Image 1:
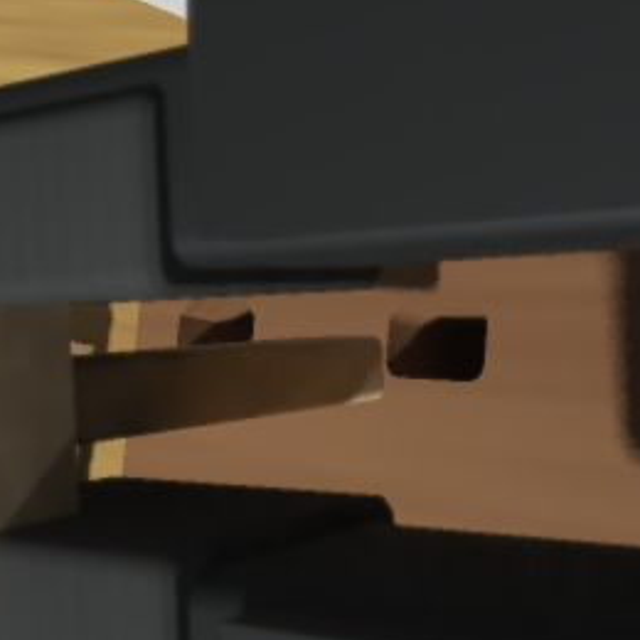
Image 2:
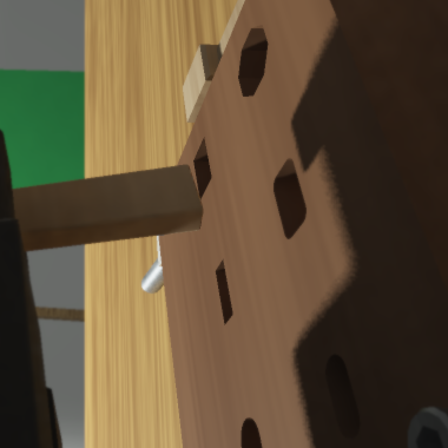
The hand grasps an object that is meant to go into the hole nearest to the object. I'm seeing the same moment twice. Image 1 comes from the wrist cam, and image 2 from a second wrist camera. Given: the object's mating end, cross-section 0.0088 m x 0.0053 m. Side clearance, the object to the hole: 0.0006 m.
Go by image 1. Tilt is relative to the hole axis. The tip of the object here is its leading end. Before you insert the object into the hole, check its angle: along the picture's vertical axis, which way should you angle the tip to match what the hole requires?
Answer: Down

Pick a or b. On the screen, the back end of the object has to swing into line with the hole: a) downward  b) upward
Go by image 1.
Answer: b

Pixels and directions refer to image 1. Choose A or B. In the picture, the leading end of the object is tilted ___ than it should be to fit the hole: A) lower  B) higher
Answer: B

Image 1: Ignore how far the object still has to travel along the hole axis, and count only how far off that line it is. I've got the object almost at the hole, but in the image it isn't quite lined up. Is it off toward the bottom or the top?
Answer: bottom

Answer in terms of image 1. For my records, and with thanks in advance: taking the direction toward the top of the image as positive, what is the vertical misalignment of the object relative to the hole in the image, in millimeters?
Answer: -3.7 mm

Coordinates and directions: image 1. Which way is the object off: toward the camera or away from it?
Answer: Away from the camera, 1.7 mm.

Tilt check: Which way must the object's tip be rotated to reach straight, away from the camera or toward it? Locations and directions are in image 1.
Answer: The tip must be rotated 8° toward the camera.

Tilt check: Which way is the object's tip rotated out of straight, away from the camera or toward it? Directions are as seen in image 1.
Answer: The tip is rotated 8° away from the camera.

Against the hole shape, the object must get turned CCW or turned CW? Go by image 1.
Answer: CW

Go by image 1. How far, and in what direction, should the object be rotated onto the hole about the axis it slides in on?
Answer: 3 degrees clockwise

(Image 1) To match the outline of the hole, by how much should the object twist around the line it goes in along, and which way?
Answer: Clockwise, 3°.
